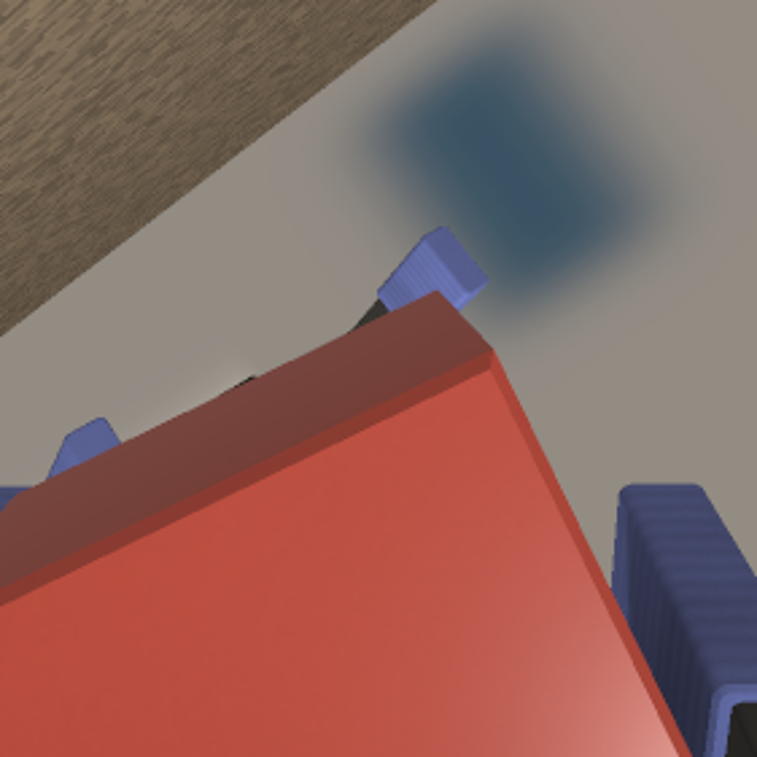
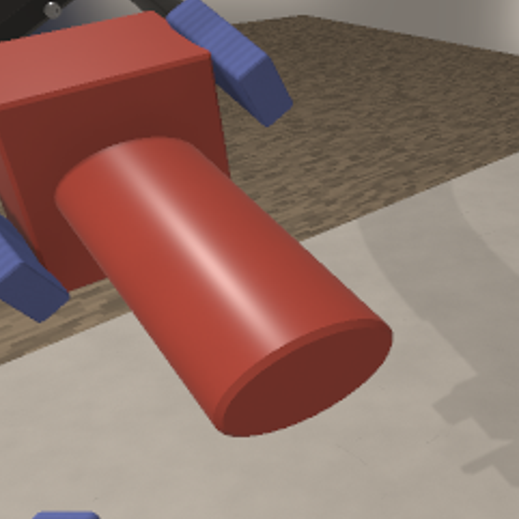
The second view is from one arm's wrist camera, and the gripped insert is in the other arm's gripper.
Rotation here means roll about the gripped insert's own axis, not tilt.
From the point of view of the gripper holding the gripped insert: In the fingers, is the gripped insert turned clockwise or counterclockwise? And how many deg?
Counterclockwise, 26°
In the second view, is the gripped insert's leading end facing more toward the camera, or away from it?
Toward
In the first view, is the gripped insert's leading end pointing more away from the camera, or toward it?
Away
